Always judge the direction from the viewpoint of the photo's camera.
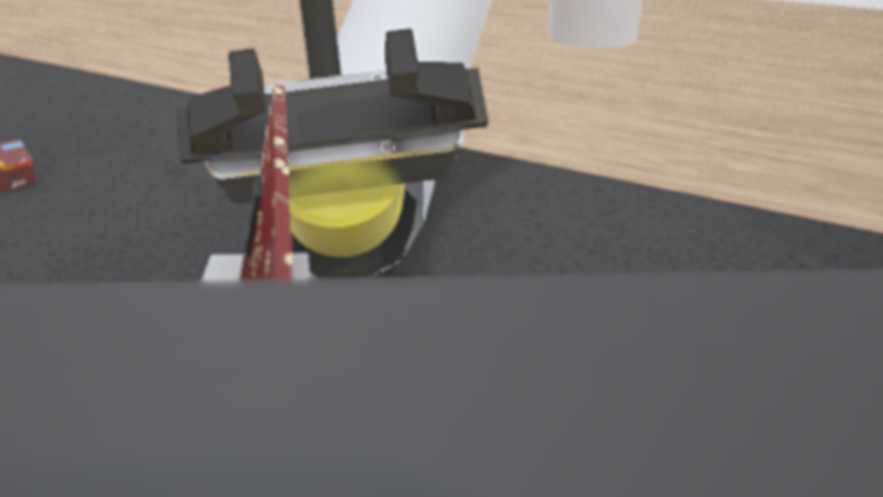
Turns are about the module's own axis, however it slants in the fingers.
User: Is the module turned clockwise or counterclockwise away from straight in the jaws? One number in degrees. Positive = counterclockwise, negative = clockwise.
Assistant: -11
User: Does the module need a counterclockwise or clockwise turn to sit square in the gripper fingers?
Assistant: counterclockwise
